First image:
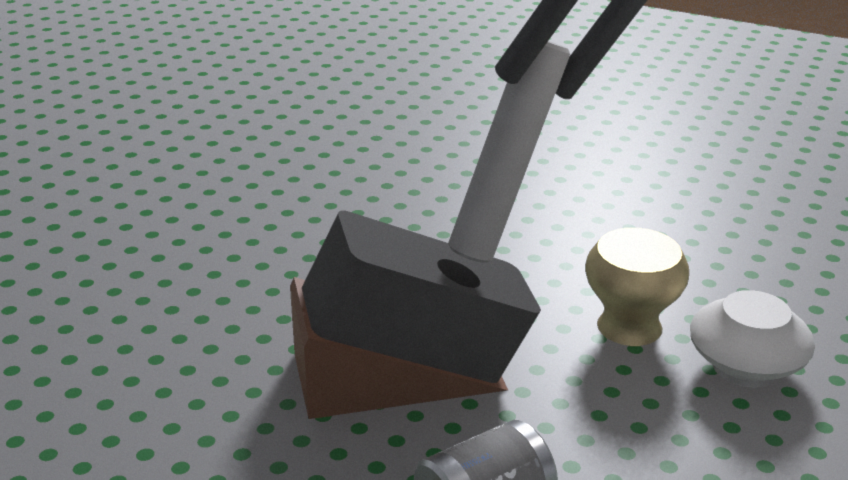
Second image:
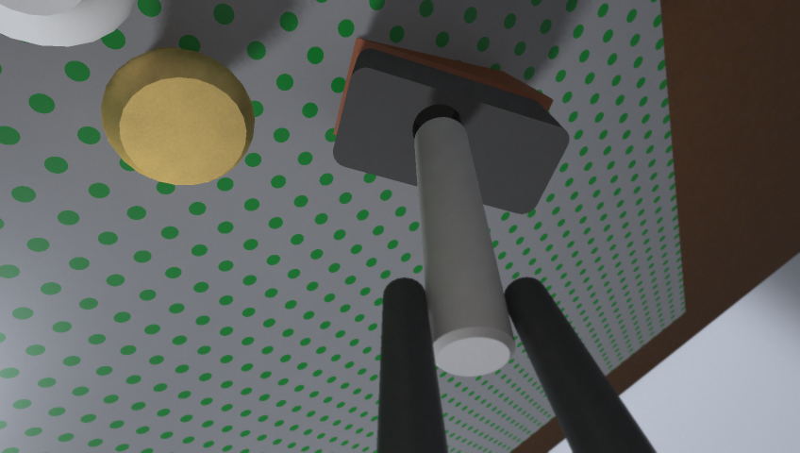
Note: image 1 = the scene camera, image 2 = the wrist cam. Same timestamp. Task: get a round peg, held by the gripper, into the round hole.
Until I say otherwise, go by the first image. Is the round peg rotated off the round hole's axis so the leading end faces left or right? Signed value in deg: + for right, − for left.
8
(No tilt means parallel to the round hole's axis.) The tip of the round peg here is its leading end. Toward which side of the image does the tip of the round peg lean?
Right
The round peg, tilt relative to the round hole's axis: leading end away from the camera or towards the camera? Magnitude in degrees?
Towards, 8°
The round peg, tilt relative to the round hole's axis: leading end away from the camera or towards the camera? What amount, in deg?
Towards, 8°
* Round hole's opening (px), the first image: (458, 273)
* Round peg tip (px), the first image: (469, 254)
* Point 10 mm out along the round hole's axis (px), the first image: (467, 257)
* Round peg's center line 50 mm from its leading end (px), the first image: (502, 164)
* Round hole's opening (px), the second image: (438, 129)
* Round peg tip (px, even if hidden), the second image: (440, 138)
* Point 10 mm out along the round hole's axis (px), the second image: (440, 136)
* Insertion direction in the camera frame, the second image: [-0.02, -0.52, 0.86]
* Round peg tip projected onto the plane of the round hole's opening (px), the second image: (438, 129)
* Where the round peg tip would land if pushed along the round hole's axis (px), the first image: (458, 273)
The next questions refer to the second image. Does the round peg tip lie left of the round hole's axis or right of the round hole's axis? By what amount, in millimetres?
0.0 mm
